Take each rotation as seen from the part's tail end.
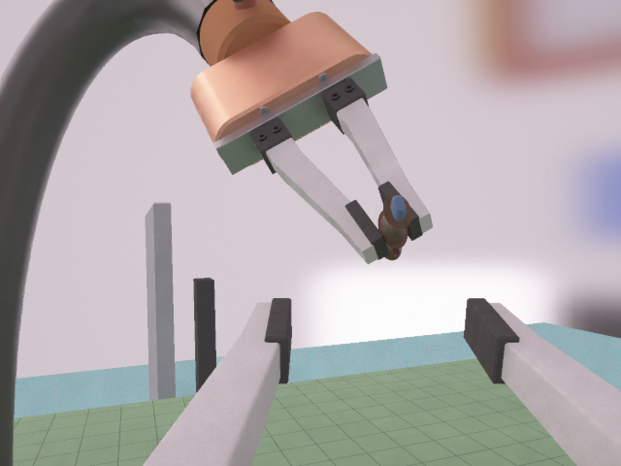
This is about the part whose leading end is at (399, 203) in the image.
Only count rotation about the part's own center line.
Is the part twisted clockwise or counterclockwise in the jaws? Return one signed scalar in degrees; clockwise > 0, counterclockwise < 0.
-13
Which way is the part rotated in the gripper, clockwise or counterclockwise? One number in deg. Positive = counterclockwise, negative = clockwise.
13
